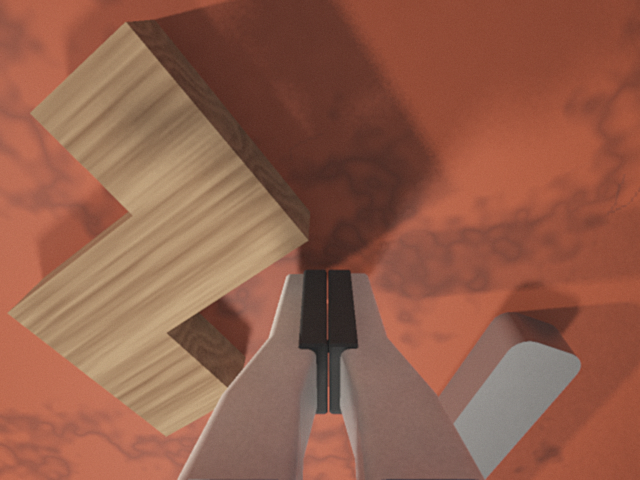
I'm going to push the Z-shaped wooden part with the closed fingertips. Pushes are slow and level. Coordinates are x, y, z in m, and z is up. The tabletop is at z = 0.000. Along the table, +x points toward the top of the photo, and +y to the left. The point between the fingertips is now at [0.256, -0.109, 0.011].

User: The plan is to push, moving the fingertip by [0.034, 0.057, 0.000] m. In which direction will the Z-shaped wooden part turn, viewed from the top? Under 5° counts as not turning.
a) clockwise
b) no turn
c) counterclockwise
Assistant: c
